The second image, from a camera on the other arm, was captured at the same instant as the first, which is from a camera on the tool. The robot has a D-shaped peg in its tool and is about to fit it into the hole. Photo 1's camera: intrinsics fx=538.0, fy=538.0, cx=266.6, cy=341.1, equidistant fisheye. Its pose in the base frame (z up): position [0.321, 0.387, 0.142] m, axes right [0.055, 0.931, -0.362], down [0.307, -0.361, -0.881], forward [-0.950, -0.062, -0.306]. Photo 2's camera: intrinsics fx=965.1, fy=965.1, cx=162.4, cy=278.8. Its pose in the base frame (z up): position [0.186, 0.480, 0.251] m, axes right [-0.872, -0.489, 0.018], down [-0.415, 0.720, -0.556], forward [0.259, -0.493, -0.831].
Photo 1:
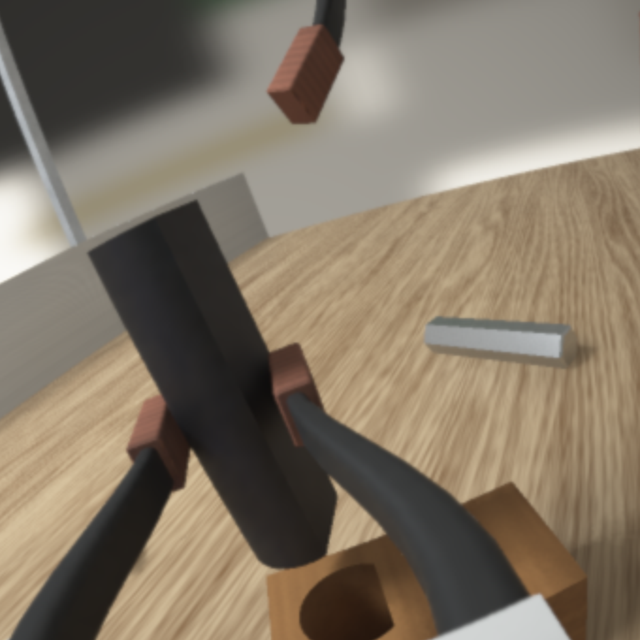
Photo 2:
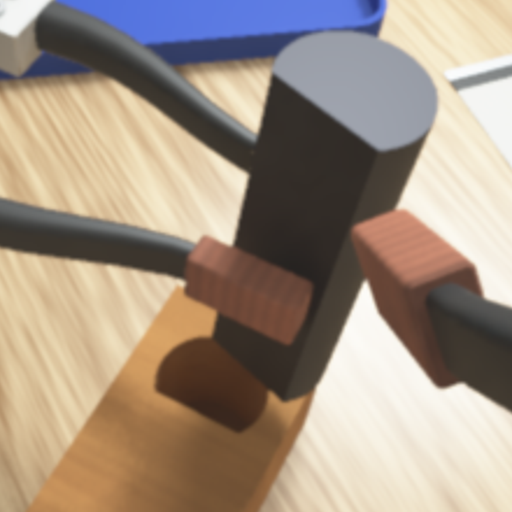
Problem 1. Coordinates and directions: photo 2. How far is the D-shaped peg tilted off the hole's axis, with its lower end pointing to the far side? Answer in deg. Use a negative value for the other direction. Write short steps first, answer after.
If it were straight, the D-shaped peg would be seen about 30° from end-on
It's seen about 33° from end-on
Its rear end leans 33 - 30 = 3° to the far side, so its lower end points to the near side
Final answer: -3

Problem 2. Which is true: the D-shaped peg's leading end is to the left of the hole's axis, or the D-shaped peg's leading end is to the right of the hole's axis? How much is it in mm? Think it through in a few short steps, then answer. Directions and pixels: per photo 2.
Lower end at (269, 350), hole at (211, 385)
Gap along the axis ≈ 20.0 mm
Pushed straight in, it lands at (260, 390)
Its miss has a component of 48.8 px right
Scale that way ≈ 4.08 px/mm
Offset = 48.8 / 4.08 = 12.0 mm
Final answer: 12.0 mm right

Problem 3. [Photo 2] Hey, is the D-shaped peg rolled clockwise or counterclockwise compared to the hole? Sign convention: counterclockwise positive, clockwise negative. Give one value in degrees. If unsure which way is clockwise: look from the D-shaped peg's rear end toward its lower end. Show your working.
Across its lower end, its midline runs from (226, 312) to (313, 389)
Matched to the hole, that would run from (217, 323) to (323, 377)
So it's rolled about 17° clockwise
Final answer: -17

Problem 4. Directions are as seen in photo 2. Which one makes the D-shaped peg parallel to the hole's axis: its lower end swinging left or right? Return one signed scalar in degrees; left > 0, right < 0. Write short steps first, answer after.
Lower end at (269, 350)
50 mm back along its center line: (314, 211)
If it were straight, that would be at (298, 216)
The difference has a component of 14.9 px right
At about 5.42 px/mm, that's 14.9 / 5.42 = 2.7 mm
Its rear end leans asin(2.7 / 50) = 3° that way, so its lower end points left
Final answer: -3
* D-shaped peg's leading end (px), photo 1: (303, 529)
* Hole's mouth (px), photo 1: (352, 604)
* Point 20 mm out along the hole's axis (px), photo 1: (328, 551)
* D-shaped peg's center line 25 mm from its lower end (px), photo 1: (261, 450)
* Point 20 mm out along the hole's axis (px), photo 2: (217, 345)
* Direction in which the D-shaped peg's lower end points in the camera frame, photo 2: [-0.08, 0.58, 0.81]
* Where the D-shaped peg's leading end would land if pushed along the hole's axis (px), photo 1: (328, 581)
